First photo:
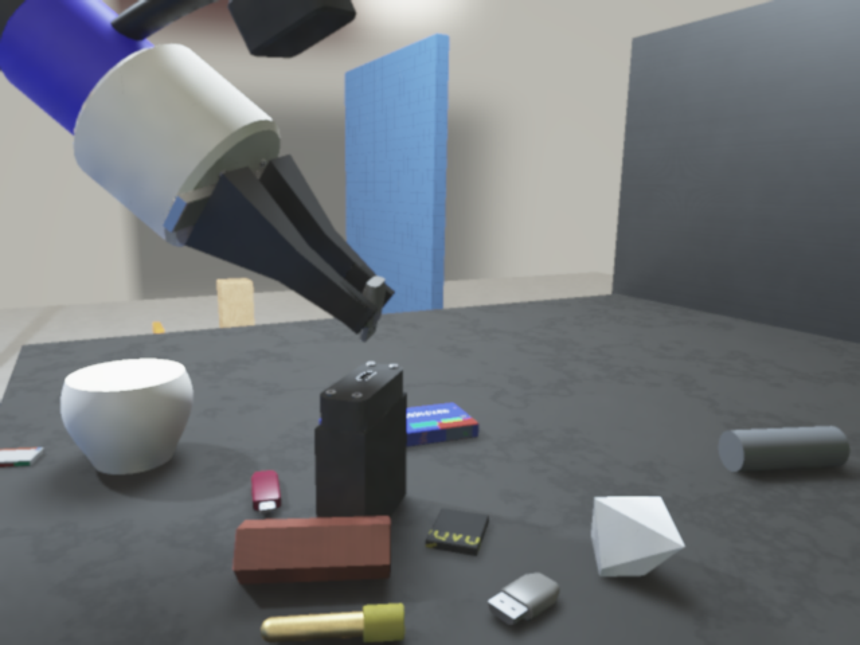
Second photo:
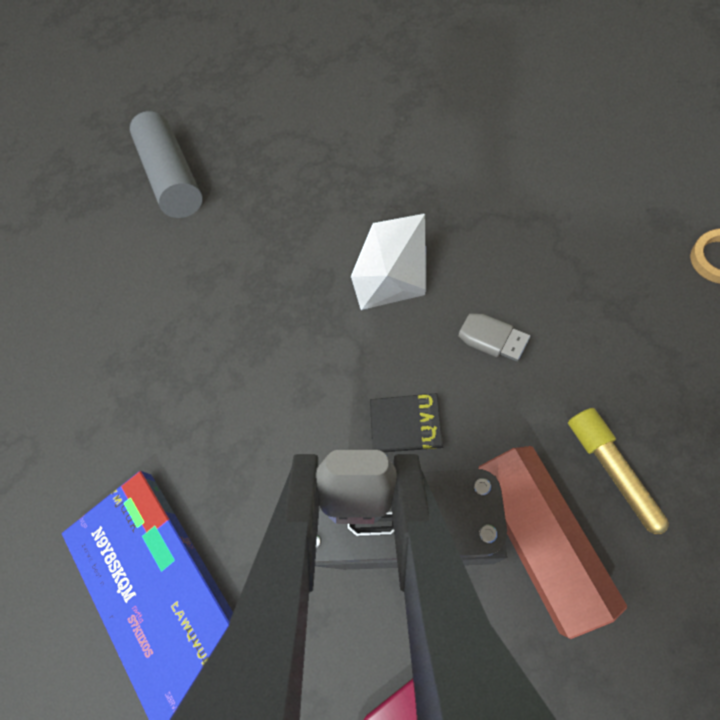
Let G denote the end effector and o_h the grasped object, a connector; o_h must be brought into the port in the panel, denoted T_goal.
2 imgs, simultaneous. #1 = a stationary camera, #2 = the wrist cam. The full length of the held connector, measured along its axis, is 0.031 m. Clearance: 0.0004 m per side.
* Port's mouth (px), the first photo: (365, 375)
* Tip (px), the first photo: (366, 335)
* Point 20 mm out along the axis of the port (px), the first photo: (365, 338)
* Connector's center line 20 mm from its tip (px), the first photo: (372, 301)
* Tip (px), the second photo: (355, 515)
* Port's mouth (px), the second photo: (373, 523)
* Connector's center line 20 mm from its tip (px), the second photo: (356, 483)
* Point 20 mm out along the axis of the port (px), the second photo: (362, 516)
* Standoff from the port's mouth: 20.9 mm
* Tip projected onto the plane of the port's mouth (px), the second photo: (367, 524)
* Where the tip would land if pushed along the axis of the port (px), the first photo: (366, 374)
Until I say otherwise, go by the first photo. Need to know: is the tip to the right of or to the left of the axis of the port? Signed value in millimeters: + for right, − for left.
0.7
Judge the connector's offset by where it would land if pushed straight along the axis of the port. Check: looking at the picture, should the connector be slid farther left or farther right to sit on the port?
Farther left
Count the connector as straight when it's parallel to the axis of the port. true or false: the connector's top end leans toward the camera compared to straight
true
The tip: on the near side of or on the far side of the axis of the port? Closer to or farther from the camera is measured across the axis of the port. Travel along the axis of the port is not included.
Far side
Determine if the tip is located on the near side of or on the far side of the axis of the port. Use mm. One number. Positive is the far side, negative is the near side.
1.7
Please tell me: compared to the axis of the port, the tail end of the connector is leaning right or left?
Right
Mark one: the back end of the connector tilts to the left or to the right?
right
